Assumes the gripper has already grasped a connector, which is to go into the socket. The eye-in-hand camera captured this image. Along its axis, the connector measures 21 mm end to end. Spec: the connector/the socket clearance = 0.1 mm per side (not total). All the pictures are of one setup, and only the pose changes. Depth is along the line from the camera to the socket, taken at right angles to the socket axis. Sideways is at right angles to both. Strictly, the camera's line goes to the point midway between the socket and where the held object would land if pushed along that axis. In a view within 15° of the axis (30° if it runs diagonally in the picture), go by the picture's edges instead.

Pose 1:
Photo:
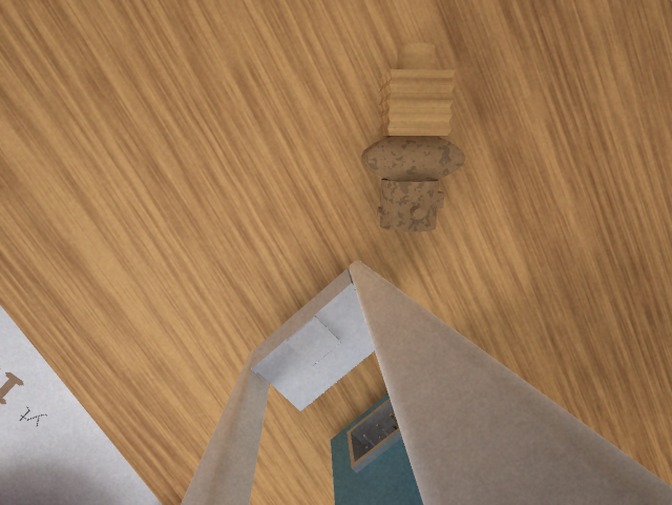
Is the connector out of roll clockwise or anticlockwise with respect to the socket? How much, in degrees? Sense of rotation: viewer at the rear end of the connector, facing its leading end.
0.0 deg

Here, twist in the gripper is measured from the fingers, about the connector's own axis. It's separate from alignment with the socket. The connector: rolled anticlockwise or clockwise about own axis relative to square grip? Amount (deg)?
0.0 deg

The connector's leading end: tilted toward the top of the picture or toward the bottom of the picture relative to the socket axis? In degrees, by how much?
0.0 deg

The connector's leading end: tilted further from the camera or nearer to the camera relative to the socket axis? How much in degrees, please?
0.0 deg
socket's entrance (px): [395, 412]
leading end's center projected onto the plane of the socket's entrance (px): [395, 412]
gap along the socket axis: 0.0260 m

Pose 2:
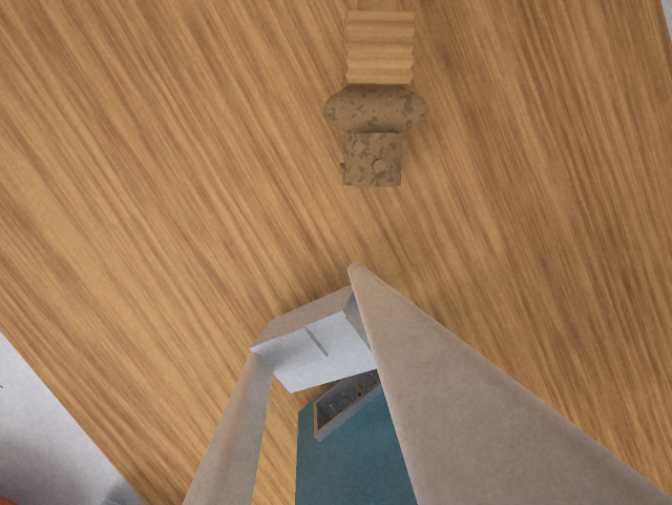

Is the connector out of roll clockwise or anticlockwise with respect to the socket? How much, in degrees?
clockwise, 28.8 deg

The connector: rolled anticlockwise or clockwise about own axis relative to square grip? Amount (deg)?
clockwise, 28.8 deg

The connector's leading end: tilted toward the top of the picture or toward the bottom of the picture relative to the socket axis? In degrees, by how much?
down, 6.4 deg

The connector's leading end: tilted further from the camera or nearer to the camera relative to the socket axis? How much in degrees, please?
further, 1.1 deg
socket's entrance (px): [361, 379]
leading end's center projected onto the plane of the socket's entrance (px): [356, 381]
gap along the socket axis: 0.0080 m

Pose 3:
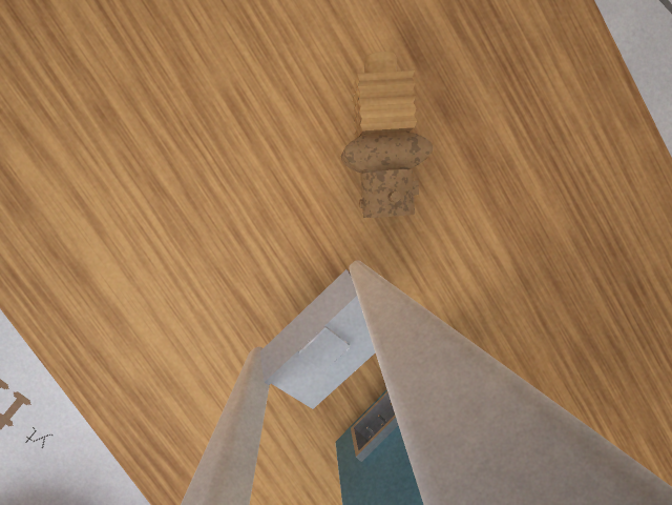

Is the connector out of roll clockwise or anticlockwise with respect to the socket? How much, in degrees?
clockwise, 6.0 deg

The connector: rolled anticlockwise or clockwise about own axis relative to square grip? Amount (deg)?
anticlockwise, 1.0 deg

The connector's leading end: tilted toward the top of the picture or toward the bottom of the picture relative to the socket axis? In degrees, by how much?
up, 4.6 deg

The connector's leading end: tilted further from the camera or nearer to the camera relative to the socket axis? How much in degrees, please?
further, 20.7 deg
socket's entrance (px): [395, 398]
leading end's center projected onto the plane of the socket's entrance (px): [395, 398]
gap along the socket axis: 0.0221 m

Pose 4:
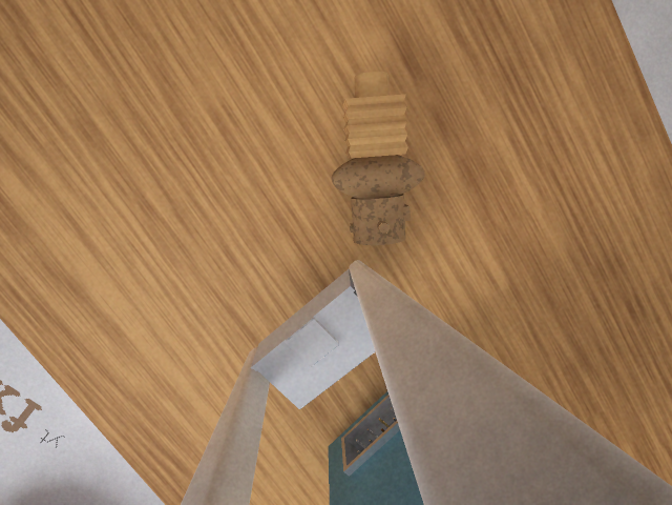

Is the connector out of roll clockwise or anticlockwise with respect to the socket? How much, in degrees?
clockwise, 4.2 deg

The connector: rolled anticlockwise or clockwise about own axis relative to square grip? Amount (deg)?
clockwise, 4.2 deg

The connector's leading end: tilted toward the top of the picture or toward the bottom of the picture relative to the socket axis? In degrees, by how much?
down, 3.5 deg

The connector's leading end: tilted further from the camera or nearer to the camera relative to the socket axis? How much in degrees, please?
further, 3.6 deg
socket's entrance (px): [383, 416]
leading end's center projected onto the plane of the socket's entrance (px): [403, 412]
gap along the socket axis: 0.0275 m

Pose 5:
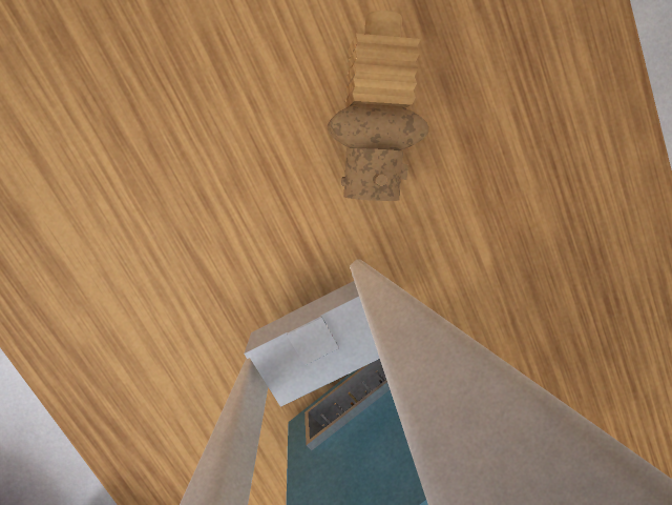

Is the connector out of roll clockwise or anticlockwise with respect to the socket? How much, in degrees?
clockwise, 3.0 deg

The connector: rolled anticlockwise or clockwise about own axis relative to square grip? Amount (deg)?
anticlockwise, 0.1 deg

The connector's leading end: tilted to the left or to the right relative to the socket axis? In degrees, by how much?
left, 11.3 deg
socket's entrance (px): [354, 389]
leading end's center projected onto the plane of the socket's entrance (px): [354, 389]
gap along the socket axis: 0.0102 m

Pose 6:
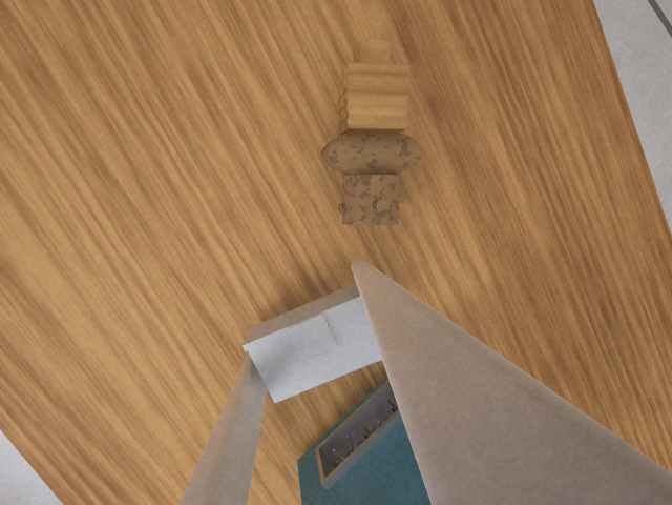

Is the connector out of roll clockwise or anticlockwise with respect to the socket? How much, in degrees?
clockwise, 8.0 deg

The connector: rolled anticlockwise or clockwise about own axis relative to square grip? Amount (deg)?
anticlockwise, 0.6 deg

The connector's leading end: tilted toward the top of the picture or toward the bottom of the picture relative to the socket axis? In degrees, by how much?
down, 18.5 deg

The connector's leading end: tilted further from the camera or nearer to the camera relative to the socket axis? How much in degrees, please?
further, 2.8 deg
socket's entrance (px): [366, 420]
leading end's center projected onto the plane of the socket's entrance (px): [368, 405]
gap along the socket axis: 0.0184 m

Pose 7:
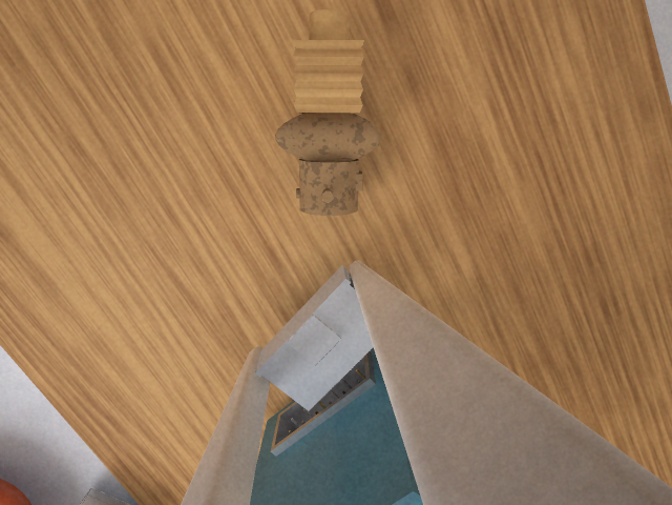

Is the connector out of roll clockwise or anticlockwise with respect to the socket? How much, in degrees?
anticlockwise, 5.4 deg

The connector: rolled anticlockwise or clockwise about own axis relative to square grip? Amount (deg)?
0.0 deg

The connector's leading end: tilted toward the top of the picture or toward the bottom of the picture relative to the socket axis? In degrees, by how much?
up, 5.0 deg

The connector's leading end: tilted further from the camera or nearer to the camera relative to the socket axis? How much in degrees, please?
nearer, 2.5 deg
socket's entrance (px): [319, 398]
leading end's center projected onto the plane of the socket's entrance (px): [359, 367]
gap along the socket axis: 0.0047 m

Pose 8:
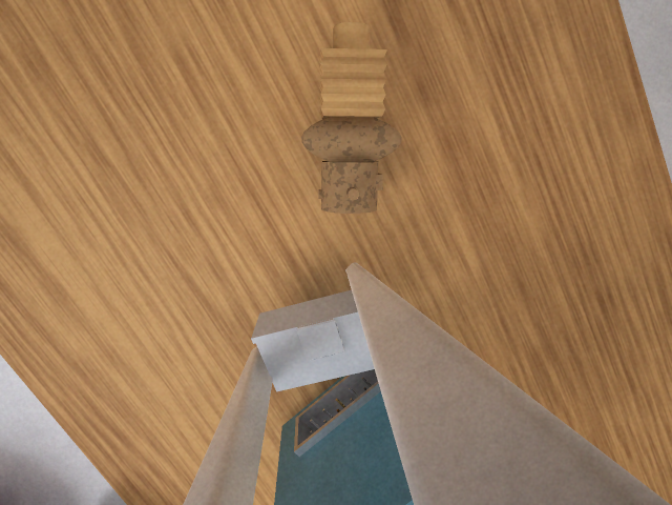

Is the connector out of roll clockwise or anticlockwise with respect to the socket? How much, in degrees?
clockwise, 7.0 deg

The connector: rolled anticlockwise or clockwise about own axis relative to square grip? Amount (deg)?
clockwise, 8.5 deg

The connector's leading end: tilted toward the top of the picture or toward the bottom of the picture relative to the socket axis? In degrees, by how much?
down, 21.0 deg

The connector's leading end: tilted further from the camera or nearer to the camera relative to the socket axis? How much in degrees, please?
further, 15.0 deg
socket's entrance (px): [340, 396]
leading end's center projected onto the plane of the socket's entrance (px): [355, 384]
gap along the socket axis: 0.0102 m
